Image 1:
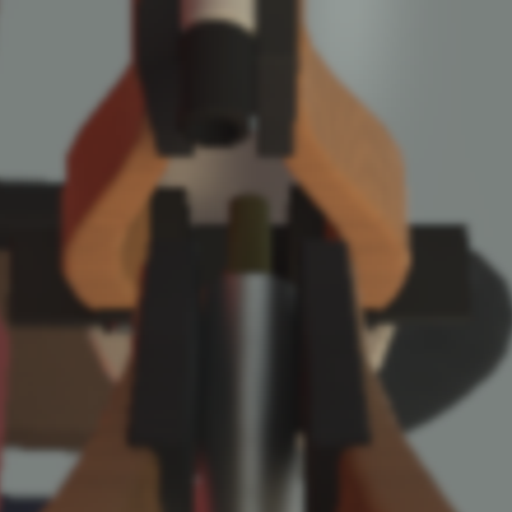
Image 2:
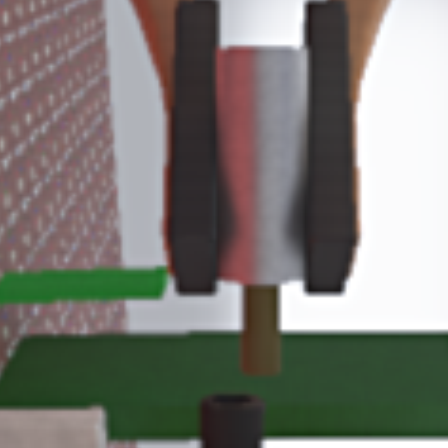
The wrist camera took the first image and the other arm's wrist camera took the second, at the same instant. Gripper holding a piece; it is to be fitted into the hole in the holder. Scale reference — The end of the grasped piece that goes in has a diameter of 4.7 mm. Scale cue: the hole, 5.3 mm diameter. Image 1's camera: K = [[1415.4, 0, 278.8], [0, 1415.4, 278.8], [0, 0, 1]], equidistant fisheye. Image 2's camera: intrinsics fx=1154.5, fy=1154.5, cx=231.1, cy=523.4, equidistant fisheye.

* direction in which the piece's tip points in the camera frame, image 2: [0.00, 0.93, 0.36]
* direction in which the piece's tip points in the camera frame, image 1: [-0.01, -0.90, 0.44]
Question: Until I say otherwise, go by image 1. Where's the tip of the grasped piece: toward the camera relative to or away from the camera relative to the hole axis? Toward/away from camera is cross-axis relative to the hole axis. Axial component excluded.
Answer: away
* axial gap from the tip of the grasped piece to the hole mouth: 5.1 mm
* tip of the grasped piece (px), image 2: [261, 371]
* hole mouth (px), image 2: [232, 399]
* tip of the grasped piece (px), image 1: [248, 203]
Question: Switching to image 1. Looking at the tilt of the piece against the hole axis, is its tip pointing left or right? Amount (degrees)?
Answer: 0 degrees
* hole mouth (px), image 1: [215, 131]
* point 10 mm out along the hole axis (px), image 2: [232, 321]
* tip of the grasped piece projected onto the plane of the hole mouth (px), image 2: [261, 412]
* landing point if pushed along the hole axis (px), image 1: [248, 164]
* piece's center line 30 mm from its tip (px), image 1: [248, 459]
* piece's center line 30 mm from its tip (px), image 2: [261, 120]
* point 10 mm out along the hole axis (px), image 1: [214, 211]
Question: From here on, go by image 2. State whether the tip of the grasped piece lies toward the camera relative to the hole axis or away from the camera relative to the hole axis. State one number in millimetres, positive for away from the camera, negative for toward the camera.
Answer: -6.8
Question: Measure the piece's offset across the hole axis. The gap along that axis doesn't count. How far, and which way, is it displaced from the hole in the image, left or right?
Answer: 3.6 mm right
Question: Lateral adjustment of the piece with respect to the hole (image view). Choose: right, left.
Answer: Left
